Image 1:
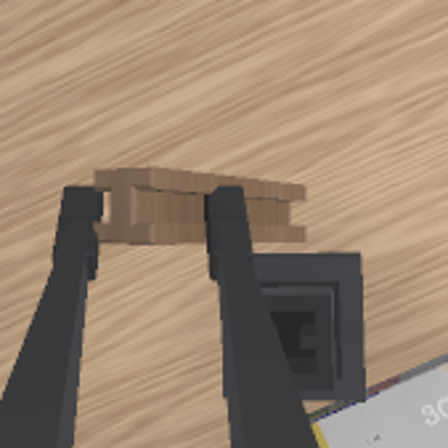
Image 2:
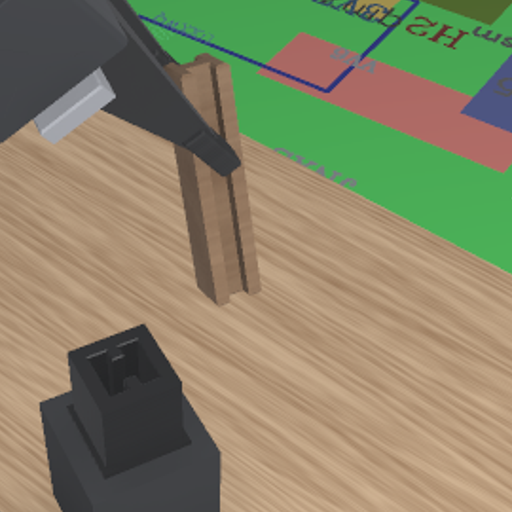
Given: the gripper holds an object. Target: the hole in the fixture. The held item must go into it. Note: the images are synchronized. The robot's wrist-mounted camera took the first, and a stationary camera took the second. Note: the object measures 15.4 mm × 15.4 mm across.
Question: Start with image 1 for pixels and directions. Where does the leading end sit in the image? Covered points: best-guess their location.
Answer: [281, 214]
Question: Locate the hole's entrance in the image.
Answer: [284, 341]
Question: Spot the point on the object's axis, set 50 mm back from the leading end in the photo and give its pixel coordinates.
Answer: [187, 209]
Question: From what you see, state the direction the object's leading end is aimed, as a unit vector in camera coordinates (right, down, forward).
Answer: [0.55, 0.03, 0.84]
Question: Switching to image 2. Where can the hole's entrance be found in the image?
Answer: [123, 366]
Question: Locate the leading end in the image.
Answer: [229, 291]
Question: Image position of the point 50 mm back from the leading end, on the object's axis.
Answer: [206, 145]
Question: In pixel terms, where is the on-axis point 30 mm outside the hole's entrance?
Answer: [119, 304]
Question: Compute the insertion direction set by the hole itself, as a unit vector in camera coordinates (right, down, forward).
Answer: [0.04, 0.69, 0.72]
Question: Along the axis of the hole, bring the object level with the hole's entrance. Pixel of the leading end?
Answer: [228, 330]
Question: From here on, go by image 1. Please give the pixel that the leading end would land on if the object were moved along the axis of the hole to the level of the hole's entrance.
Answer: [286, 214]
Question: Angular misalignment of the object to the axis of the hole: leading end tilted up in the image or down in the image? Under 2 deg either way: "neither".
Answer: neither
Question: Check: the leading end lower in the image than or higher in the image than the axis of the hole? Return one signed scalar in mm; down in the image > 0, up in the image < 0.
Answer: -37
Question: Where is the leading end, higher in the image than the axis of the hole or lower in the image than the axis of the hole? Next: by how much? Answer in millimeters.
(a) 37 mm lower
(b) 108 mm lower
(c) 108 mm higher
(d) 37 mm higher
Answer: d
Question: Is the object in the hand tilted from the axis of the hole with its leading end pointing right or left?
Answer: Right
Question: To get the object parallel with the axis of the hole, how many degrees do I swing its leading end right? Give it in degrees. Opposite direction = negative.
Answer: -20.6
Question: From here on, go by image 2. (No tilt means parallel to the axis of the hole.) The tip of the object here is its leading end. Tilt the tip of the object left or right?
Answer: Left
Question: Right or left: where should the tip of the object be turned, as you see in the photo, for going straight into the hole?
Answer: left
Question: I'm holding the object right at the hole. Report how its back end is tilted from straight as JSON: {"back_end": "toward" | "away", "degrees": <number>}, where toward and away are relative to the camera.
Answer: {"back_end": "away", "degrees": 19.2}
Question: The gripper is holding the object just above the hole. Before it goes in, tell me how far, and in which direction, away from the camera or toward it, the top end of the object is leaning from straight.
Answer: 19.2 degrees, away from the camera
